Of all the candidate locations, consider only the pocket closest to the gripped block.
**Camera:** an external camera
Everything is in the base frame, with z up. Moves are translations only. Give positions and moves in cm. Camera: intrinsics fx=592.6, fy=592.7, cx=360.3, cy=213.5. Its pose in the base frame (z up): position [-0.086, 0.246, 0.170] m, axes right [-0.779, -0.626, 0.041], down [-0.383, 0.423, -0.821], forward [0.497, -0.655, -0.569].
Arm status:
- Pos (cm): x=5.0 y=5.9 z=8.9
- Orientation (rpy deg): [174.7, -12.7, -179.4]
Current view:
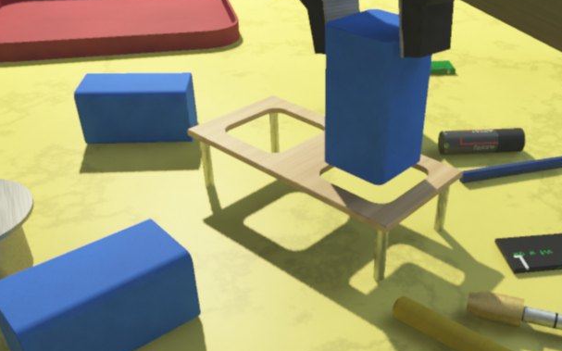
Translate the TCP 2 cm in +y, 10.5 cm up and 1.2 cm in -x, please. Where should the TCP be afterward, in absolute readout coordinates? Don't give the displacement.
x=3.8 y=7.9 z=19.4
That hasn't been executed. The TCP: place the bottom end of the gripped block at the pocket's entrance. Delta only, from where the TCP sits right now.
x=0.0 y=-0.2 z=-0.7
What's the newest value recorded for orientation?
[174.7, -12.7, -179.4]
